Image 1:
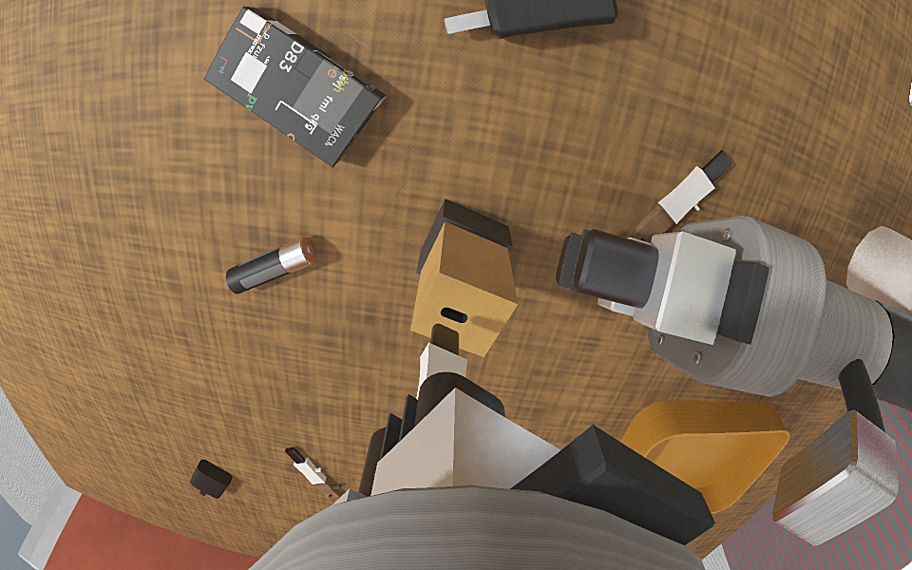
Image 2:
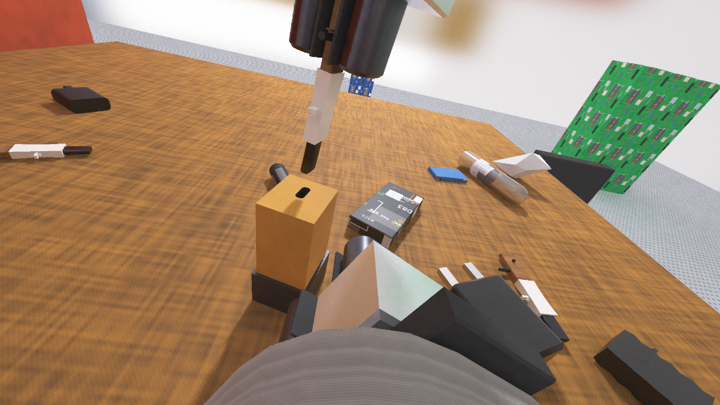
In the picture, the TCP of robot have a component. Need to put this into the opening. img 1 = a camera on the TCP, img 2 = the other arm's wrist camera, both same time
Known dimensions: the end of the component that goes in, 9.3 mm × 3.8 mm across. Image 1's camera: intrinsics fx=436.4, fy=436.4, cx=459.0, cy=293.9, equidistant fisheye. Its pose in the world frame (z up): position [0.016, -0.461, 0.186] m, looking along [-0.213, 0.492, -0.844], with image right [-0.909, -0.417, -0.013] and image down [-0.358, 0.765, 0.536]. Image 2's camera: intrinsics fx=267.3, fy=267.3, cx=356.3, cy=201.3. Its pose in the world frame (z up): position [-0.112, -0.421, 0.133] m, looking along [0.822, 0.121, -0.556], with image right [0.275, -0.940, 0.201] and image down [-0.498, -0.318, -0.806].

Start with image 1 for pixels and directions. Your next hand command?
Tilt the component's tail end 6 deg further from the camera, pivoting on its tip. Turn it 3 deg anticlockwise, as seen from its tail end. Move the component 2.5 mm to the right and 0.9 mm further from the camera. Then push it straight in.
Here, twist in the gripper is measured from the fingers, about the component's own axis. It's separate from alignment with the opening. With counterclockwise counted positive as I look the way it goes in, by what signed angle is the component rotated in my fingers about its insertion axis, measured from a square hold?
10°
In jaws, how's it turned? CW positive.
-10°
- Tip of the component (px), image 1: (445, 331)
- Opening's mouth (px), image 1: (454, 315)
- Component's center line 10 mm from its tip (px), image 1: (444, 349)
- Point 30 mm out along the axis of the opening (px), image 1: (451, 375)
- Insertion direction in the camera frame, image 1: [0.01, -0.54, 0.84]
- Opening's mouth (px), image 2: (303, 192)
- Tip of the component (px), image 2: (307, 169)
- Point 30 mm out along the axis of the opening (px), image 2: (309, 129)
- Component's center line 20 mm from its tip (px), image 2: (318, 126)
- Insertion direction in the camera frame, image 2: [-0.20, 0.81, 0.56]
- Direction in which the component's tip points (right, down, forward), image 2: [-0.31, 0.79, 0.53]
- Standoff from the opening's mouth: 10.8 mm
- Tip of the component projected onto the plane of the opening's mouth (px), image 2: (305, 189)
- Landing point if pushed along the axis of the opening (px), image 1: (447, 312)
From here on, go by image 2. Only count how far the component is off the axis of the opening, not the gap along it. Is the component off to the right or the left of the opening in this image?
The right
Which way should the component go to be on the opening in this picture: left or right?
left
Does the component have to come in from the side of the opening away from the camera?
Yes
